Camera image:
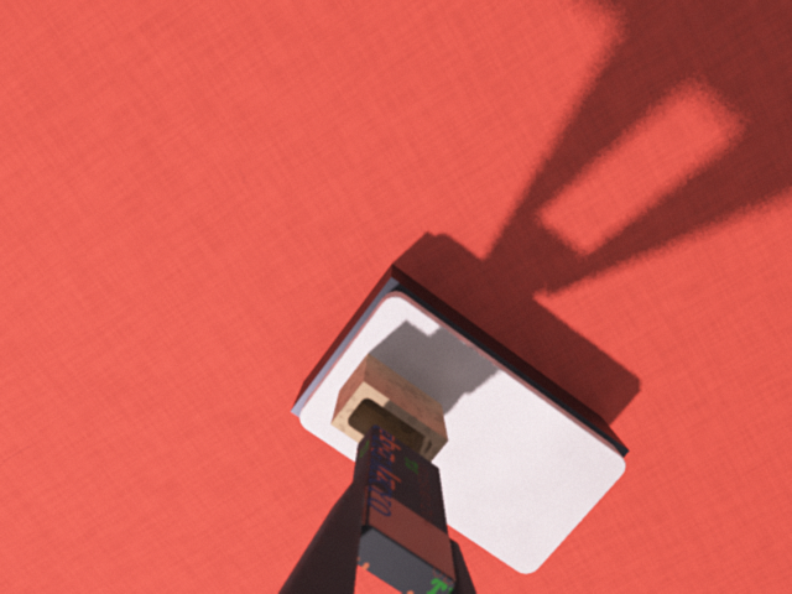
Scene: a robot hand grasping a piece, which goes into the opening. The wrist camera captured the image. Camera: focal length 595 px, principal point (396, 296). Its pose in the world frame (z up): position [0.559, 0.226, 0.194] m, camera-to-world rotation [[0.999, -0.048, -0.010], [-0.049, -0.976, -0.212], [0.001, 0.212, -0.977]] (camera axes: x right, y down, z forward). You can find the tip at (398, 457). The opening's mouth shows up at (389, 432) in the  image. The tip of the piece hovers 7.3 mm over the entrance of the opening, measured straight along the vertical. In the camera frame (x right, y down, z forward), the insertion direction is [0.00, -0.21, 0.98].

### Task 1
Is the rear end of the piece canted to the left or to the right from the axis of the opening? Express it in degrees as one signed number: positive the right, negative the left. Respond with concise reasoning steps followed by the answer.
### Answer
Tip at (398, 457)
30 mm back along its center line: (399, 534)
If it were straight, that would be at (399, 533)
The difference has a component of 0.3 px to the left
At about 5.3 px/mm, that's 0.3 / 5.3 = 0.1 mm
Its rear end leans asin(0.1 / 30) = 0° that way
So: 0
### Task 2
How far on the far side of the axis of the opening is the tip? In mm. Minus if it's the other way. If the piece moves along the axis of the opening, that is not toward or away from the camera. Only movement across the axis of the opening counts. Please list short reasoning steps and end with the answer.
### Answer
Tip at (398, 457), opening at (389, 432)
Gap along the axis ≈ 7.3 mm
Pushed straight in, it lands at (398, 444)
Its miss has a component of 11.3 px further from the camera
Scale that way ≈ 3.72 px/mm
Offset = 11.3 / 3.72 = 3.0 mm
So: 3.0
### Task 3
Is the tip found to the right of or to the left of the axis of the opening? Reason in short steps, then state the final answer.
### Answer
Tip at (398, 457), opening at (389, 432)
Gap along the axis ≈ 7.3 mm
Pushed straight in, it lands at (398, 444)
Its miss has a component of 8.7 px to the right
Scale that way ≈ 4.01 px/mm
Offset = 8.7 / 4.01 = 2.2 mm
So: Right
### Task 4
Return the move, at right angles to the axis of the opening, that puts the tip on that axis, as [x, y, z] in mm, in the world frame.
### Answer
[-2.0, 3.2, 0.0]
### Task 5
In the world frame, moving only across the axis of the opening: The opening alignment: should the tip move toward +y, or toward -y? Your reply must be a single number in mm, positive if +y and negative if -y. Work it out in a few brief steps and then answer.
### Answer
Move to the right ≈ -2.2 mm, along [1.00, -0.05, 0.00]
Move further from the camera ≈ -3.1 mm, along [-0.05, -1.00, 0.00]
y: -2.2 × -0.05 + -3.1 × -1.0 = 3.2 mm
So: 3.2
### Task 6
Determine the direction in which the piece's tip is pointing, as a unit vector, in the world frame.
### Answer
[0.00, 0.01, -1.00]
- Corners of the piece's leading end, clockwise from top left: (374, 422), (442, 468), (422, 492), (354, 446)
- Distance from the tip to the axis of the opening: 3.7 mm
